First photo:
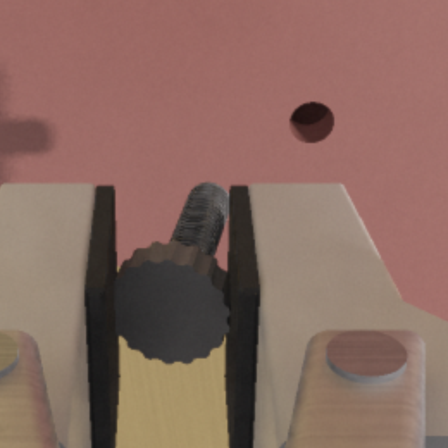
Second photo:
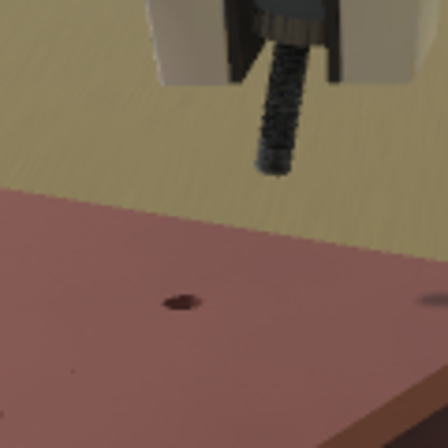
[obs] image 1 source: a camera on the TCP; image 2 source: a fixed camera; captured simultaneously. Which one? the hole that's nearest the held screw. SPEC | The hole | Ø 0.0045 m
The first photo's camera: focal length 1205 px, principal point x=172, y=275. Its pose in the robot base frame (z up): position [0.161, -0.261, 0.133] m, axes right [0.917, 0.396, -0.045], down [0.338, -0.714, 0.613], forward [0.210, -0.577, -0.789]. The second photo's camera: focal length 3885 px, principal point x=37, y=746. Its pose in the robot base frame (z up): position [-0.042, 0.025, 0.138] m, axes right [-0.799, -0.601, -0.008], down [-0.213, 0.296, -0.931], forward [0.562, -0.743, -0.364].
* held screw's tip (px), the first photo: x=209, y=200
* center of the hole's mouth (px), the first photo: x=311, y=122
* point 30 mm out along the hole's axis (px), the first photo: x=349, y=285
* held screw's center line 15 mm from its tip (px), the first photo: x=176, y=290
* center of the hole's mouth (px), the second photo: x=183, y=302
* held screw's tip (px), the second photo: x=272, y=170
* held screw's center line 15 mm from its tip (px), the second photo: x=293, y=35
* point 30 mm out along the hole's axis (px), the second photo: x=166, y=34
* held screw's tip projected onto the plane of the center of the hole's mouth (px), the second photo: x=278, y=301
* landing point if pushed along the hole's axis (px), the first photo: x=205, y=129
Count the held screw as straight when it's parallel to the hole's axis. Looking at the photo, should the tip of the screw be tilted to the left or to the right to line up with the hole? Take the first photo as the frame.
To the left.
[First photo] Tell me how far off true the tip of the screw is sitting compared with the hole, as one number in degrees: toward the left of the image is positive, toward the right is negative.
-11°
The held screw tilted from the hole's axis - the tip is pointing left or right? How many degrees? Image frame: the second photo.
left, 11°
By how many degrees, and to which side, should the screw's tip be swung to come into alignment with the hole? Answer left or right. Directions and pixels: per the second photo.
11 degrees, right
